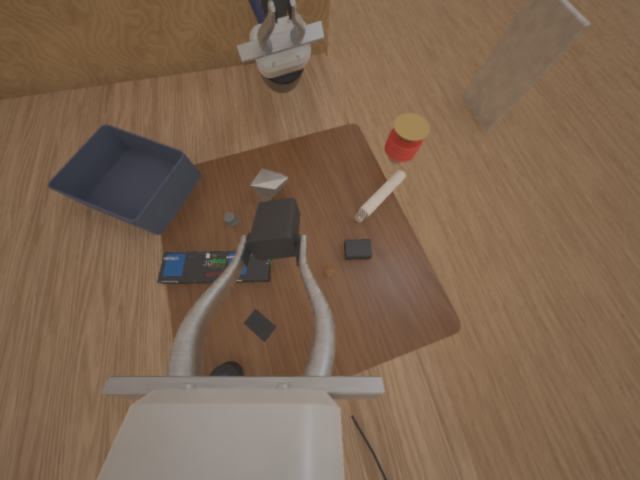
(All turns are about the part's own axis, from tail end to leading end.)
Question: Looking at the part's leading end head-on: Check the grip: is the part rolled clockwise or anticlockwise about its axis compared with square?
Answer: Clockwise
